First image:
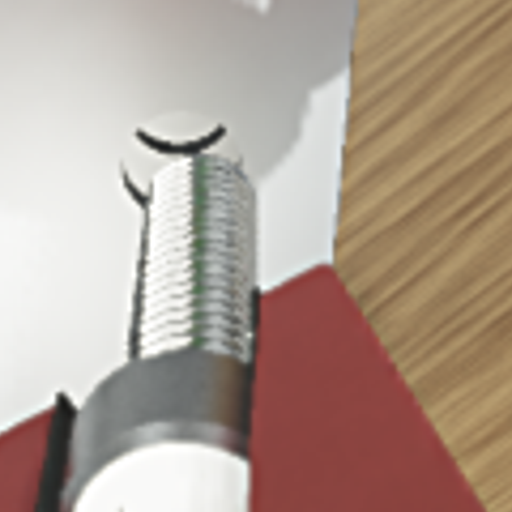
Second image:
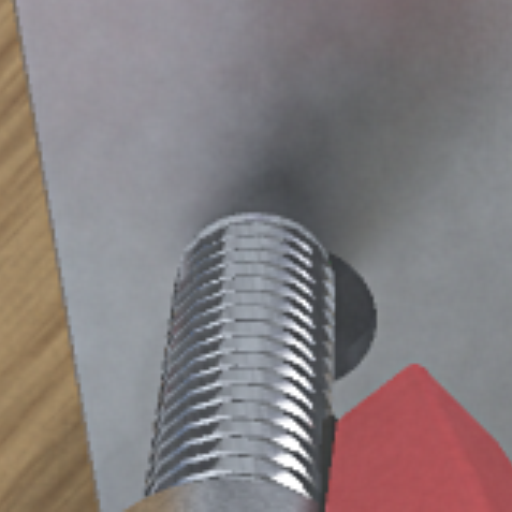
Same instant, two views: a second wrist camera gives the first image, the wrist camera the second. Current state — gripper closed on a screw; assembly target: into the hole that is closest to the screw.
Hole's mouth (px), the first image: (181, 166)
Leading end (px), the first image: (201, 202)
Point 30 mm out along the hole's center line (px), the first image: (184, 331)
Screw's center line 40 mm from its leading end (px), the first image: (185, 462)
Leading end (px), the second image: (255, 280)
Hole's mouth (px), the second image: (293, 318)
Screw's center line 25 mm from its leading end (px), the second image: (238, 483)
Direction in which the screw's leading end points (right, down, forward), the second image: [-0.03, -0.26, 0.96]
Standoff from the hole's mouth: 0.5 mm
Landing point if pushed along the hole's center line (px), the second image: (256, 277)
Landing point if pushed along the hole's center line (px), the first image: (201, 199)
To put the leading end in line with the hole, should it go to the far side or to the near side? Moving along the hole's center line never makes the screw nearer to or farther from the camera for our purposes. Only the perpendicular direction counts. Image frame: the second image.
Far side
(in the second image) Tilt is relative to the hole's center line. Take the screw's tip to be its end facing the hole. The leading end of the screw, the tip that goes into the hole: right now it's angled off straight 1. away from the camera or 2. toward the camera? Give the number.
1
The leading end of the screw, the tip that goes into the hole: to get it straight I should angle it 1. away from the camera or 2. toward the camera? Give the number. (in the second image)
2
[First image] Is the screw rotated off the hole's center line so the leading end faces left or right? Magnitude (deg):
Right, 3 degrees
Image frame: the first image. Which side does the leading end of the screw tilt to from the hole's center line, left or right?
Right
